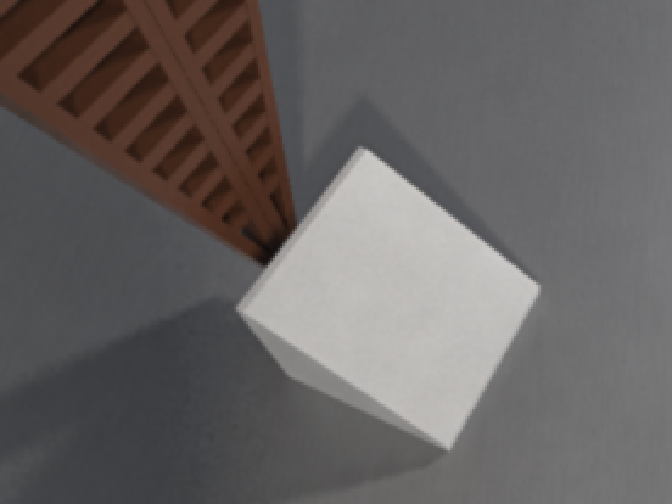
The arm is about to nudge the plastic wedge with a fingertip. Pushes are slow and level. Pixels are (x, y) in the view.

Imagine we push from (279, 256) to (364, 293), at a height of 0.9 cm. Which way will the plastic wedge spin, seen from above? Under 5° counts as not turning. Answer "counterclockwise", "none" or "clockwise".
none
